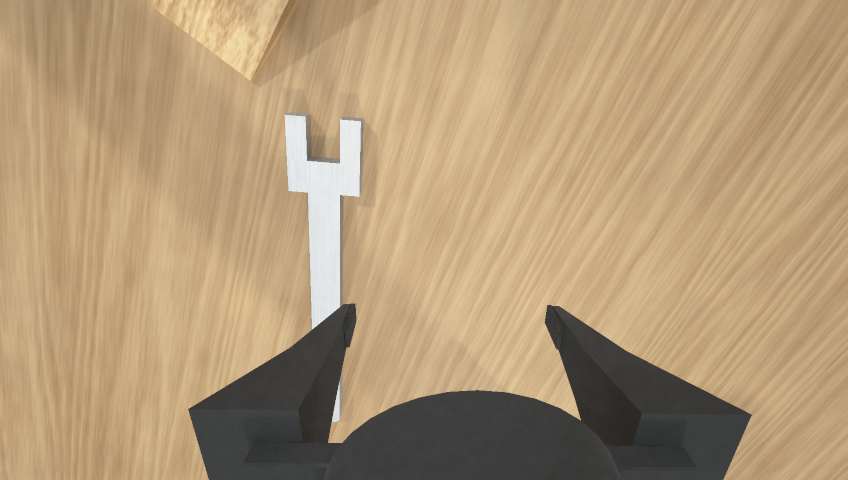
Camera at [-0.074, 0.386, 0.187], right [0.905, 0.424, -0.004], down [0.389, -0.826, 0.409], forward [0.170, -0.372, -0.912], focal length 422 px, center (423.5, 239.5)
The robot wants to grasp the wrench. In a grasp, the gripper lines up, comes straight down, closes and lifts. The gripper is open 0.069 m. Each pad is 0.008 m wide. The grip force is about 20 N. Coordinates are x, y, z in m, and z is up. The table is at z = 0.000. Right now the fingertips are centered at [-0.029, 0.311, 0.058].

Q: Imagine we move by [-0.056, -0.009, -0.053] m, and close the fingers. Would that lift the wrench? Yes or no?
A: Yes

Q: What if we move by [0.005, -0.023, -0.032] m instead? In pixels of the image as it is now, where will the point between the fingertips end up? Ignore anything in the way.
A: [433, 315]

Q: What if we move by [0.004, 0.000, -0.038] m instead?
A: [454, 267]

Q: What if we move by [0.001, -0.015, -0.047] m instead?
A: [433, 282]

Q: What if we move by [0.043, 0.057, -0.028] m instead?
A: [611, 201]

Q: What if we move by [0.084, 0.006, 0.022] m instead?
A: [679, 422]

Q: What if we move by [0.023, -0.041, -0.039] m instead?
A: [451, 347]

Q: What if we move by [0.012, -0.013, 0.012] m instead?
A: [467, 372]
